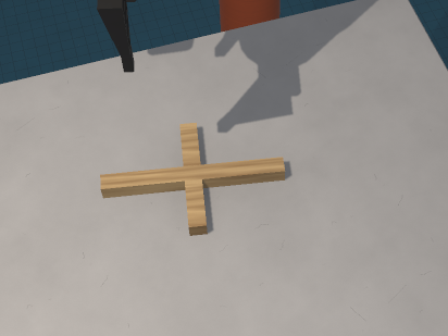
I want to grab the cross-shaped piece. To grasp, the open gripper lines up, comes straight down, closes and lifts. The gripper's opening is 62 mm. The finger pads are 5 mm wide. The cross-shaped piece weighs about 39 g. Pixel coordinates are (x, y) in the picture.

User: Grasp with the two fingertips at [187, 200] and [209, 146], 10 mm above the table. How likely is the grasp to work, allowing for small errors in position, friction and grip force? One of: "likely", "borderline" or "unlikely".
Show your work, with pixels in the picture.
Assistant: Way in: a finger hits the cross-shaped piece at [189, 199].
Answer: unlikely
